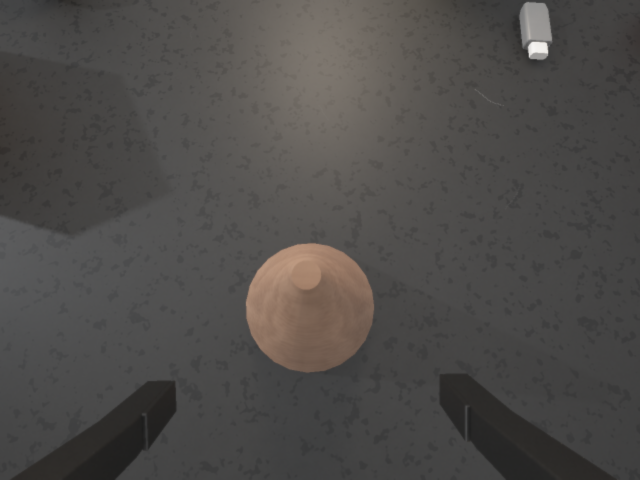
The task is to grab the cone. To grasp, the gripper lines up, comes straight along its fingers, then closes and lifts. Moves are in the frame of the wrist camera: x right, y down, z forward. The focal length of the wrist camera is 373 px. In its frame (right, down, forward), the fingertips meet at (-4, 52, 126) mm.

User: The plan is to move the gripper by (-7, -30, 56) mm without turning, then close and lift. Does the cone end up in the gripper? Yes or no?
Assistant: Yes

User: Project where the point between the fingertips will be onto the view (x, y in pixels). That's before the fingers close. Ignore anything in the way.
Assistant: (297, 283)
